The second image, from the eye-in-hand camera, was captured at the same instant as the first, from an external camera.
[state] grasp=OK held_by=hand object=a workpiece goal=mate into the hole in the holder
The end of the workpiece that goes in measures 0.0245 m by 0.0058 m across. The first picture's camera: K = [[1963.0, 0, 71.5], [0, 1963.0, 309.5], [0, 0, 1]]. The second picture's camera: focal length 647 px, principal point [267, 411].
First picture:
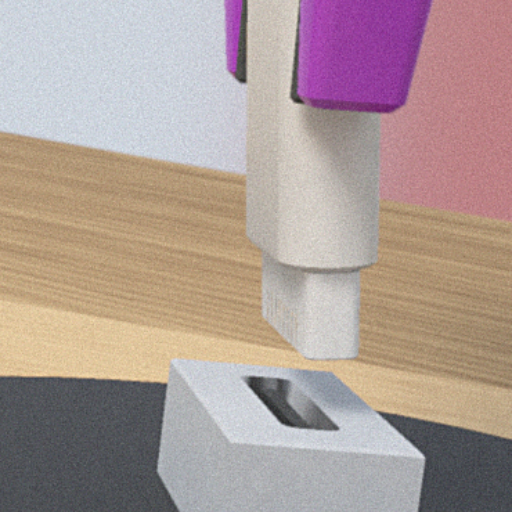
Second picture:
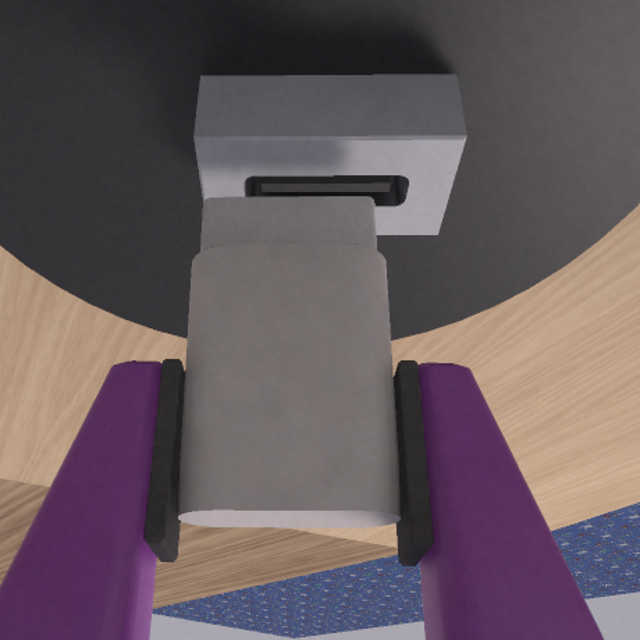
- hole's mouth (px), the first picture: [287, 401]
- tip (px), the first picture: [307, 336]
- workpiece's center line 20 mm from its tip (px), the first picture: [310, 154]
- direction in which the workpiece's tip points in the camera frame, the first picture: [0.01, 0.98, 0.19]
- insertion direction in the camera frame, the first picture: [-0.11, 0.98, 0.17]
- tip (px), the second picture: [288, 208]
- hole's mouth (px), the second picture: [325, 191]
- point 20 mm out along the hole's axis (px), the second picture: [328, 296]
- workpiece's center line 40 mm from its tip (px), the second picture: [288, 476]
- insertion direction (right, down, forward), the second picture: [0.02, -0.89, 0.46]
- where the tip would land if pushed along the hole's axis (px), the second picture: [288, 177]
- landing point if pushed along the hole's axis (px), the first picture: [300, 392]

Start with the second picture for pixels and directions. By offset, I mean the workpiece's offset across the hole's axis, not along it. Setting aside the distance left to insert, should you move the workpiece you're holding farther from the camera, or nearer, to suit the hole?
Farther

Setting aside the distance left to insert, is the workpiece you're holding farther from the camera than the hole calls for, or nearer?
Nearer

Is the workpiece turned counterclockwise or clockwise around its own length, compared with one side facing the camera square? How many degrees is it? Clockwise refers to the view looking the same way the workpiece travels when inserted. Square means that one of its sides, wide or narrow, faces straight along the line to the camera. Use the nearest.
0°

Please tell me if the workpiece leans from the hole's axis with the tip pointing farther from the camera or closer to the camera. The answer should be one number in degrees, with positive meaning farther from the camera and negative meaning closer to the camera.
-7

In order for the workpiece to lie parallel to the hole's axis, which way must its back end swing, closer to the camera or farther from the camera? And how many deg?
closer, 7°

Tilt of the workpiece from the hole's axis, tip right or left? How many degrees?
0°

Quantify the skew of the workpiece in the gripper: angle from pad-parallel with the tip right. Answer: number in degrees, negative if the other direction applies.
-1

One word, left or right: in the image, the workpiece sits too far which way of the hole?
left

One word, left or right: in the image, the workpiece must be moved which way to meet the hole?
right
